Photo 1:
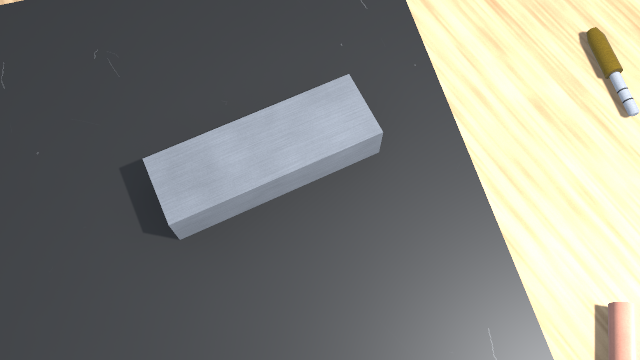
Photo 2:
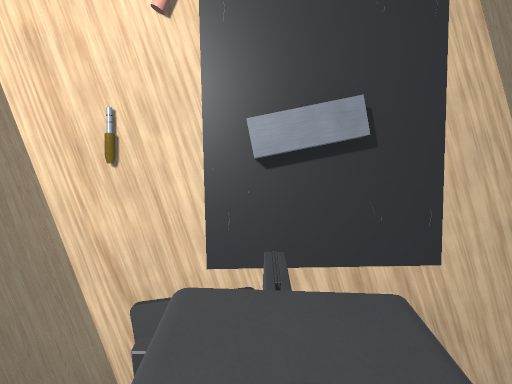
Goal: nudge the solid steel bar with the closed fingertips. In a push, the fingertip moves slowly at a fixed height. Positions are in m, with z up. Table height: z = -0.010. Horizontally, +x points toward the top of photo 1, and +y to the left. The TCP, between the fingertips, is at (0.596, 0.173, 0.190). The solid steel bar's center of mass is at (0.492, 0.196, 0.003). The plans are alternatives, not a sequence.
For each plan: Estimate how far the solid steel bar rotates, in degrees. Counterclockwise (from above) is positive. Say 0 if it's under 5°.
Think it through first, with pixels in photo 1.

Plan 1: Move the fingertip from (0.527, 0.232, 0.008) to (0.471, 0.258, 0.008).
Center of mass: (266, 155)
Path: (206, 97) to (151, 186)
Looking along the push, its line passes 0.048 m right of the center of mass.
Pushing on the right turns it counterclockwise.
Answer: 14

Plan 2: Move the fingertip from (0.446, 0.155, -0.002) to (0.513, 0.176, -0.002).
Center of mass: (266, 155)
Path: (338, 234) to (301, 127)
Looking along the push, its line passes 0.025 m right of the center of mass.
Pushing on the right turns it counterclockwise.
Answer: 34
